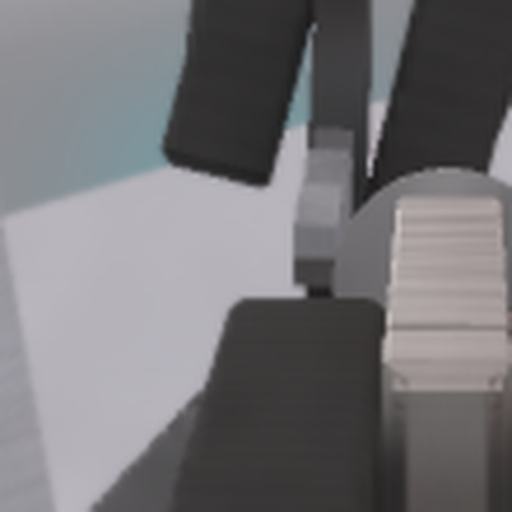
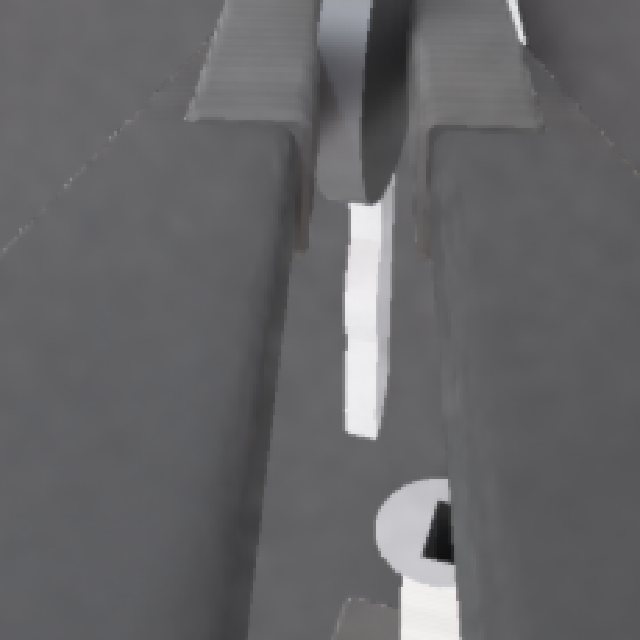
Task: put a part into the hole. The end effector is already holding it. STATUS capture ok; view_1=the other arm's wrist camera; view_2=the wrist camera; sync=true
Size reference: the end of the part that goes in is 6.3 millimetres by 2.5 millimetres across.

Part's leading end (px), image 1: [315, 241]
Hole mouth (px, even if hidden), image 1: [448, 281]
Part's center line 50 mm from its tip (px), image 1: [345, 120]
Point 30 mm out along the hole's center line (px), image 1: [449, 169]
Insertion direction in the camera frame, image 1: [-0.01, 0.14, -0.99]
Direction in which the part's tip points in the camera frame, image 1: [-0.01, 0.10, -1.00]
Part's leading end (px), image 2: [364, 428]
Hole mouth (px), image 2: [445, 532]
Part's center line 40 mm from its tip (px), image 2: [376, 18]
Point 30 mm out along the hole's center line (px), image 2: [458, 257]
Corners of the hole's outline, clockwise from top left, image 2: [437, 500], [470, 507], [454, 565], [420, 557]
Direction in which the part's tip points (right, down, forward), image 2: [-0.01, 0.92, 0.40]
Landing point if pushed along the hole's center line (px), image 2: [362, 511]
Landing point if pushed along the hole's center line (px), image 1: [306, 282]
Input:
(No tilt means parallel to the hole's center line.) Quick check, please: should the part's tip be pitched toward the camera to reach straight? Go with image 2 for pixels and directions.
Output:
No
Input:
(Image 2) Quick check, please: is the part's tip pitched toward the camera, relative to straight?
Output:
Yes
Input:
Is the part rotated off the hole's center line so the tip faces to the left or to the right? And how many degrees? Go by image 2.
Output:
0°
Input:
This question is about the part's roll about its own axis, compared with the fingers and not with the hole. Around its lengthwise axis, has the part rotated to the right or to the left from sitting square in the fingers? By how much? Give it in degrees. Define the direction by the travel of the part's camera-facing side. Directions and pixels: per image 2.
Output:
Left, 12°
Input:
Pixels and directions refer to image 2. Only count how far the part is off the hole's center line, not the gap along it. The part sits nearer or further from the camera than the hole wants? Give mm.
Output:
Further, 1.7 mm.
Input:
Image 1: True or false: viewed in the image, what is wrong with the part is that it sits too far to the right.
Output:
False
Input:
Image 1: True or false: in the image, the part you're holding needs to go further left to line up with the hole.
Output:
False
